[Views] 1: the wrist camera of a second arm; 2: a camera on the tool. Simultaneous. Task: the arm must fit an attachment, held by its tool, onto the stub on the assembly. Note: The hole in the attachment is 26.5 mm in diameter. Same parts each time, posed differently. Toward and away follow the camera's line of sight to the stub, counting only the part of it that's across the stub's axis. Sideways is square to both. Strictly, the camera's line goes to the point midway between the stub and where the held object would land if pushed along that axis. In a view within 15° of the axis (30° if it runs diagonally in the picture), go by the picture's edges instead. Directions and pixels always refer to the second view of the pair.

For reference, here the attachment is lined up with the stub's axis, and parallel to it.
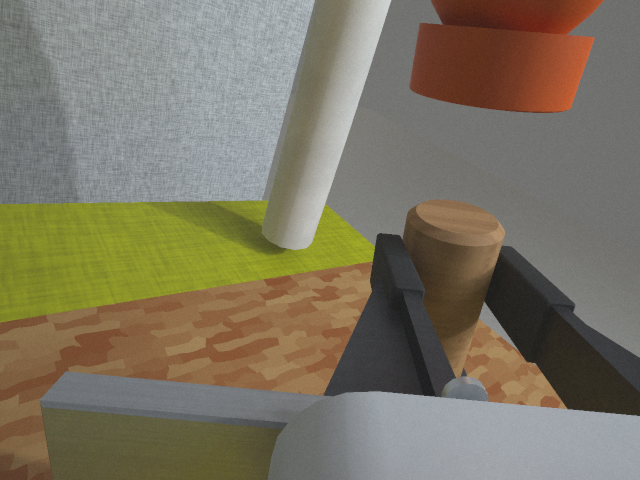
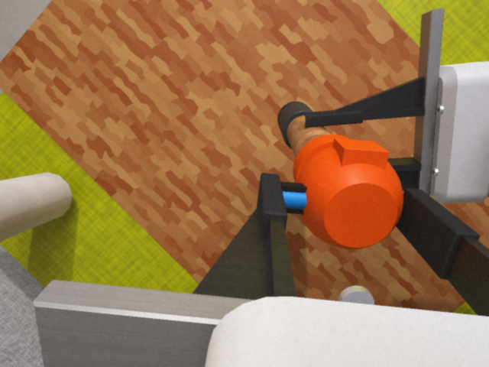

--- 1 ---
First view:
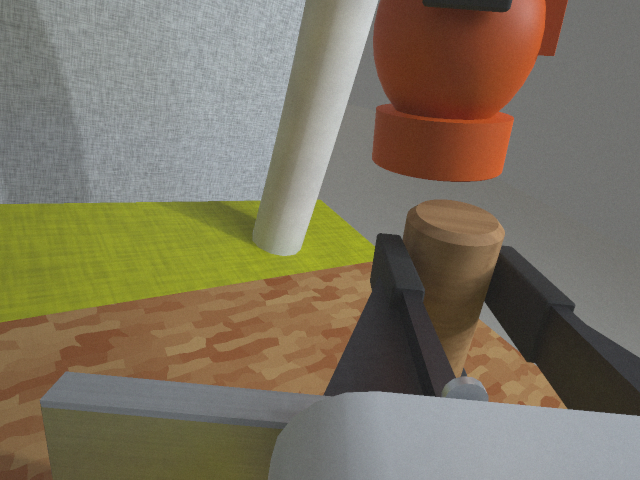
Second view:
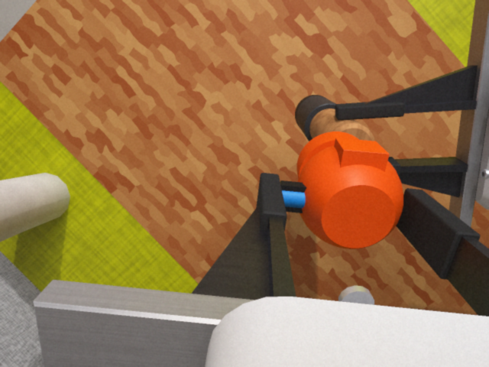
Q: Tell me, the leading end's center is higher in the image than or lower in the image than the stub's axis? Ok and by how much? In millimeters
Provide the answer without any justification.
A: lower, 6.1 mm
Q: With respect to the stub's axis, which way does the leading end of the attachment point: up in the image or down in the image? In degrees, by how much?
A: up, 2.3°
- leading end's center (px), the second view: (332,166)

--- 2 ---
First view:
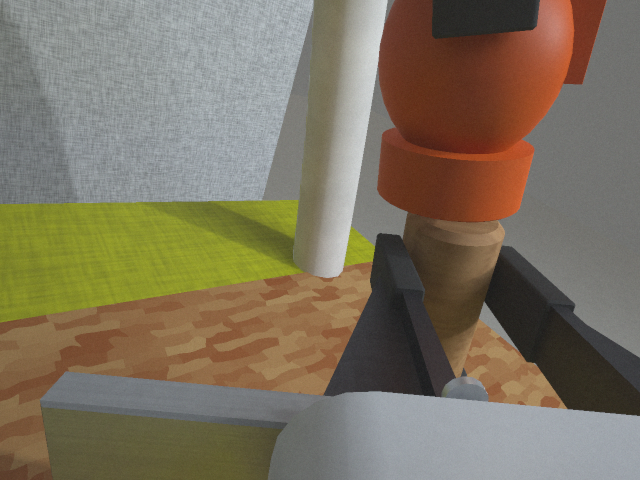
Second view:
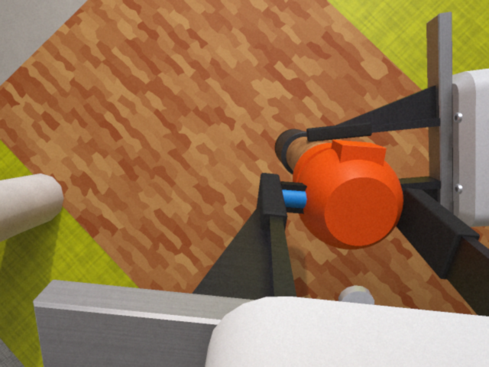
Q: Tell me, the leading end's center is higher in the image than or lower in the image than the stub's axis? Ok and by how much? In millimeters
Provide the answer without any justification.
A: lower, 4.1 mm
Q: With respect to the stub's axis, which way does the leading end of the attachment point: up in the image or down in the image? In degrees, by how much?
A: up, 2.7°
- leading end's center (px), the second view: (328,178)

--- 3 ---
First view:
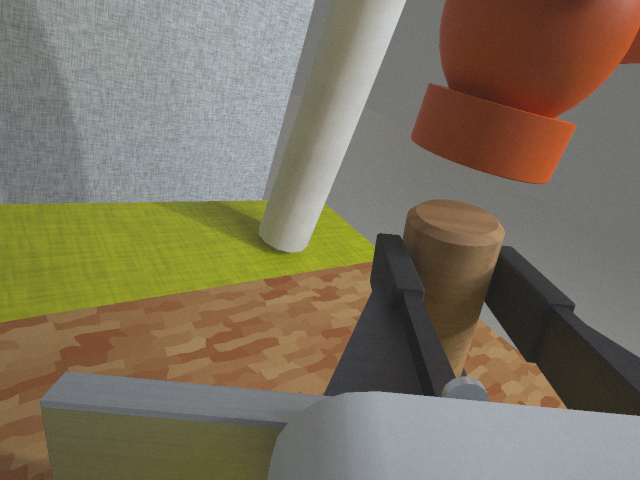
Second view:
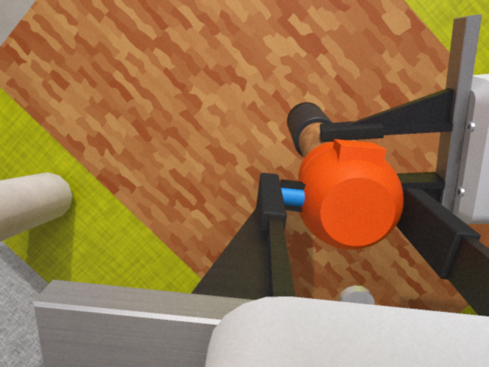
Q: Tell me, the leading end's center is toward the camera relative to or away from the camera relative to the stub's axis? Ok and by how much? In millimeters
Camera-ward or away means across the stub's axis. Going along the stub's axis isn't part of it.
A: toward, 3.6 mm
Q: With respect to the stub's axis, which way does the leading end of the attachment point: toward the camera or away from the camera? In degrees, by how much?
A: away, 10.4°
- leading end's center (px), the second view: (334,177)

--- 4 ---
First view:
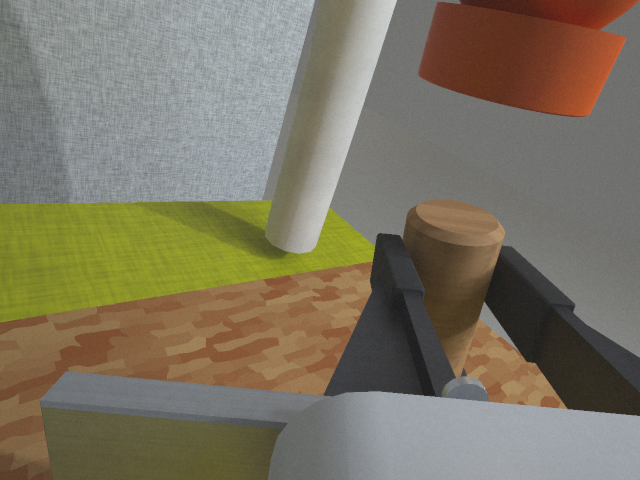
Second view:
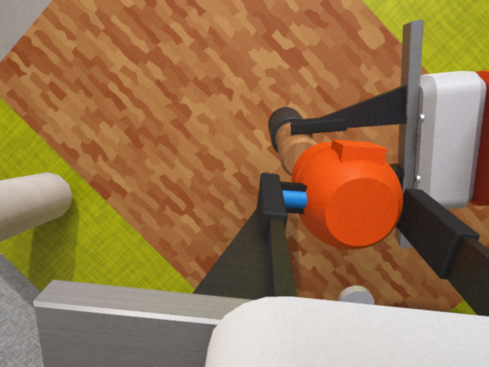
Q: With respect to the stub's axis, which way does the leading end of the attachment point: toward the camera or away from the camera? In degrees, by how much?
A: away, 4.7°
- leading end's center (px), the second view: (326,177)

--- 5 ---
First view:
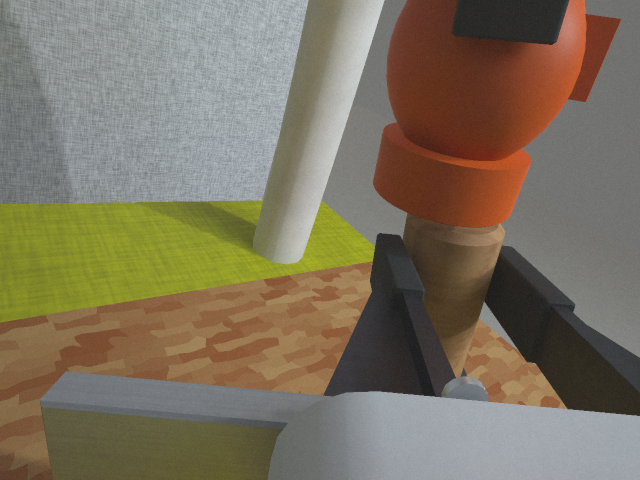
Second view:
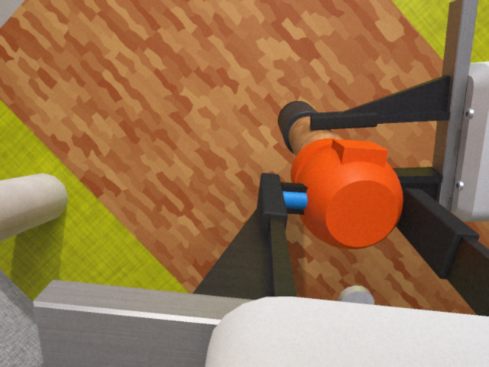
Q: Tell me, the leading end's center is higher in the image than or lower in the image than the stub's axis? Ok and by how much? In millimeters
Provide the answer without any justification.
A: lower, 5.3 mm
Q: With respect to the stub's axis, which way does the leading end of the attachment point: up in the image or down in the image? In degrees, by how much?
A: down, 3.2°
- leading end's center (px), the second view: (326,173)
